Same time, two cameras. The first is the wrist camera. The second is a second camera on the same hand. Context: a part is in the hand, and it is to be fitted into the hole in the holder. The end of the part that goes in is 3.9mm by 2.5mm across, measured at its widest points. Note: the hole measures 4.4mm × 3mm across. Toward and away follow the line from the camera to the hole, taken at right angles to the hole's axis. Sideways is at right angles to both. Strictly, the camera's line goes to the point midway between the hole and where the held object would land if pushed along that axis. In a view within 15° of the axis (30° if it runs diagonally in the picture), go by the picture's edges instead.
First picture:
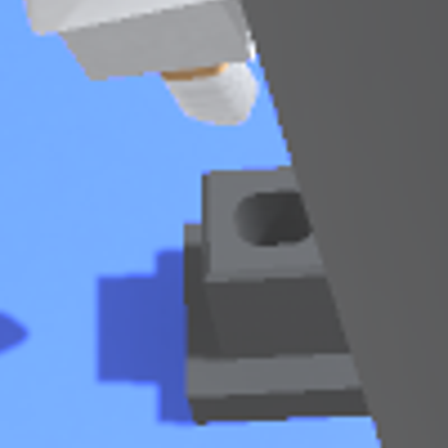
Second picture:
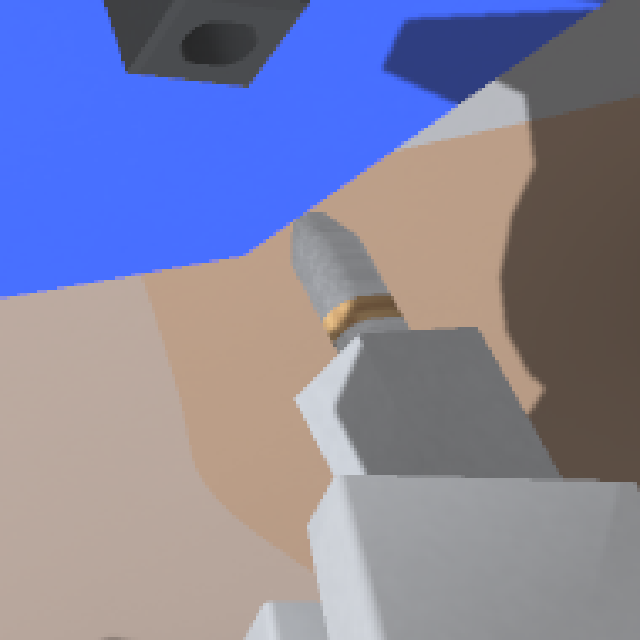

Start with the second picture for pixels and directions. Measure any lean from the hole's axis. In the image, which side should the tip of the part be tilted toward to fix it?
Right
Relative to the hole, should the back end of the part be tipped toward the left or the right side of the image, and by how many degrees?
Toward the left side, 7 degrees
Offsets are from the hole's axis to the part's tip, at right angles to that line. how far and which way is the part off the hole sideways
1.3 mm right
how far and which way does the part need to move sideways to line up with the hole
1.3 mm left
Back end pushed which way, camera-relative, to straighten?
Toward the camera.
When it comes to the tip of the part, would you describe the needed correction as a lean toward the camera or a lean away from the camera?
Away
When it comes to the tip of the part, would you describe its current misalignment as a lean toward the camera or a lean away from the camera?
Toward
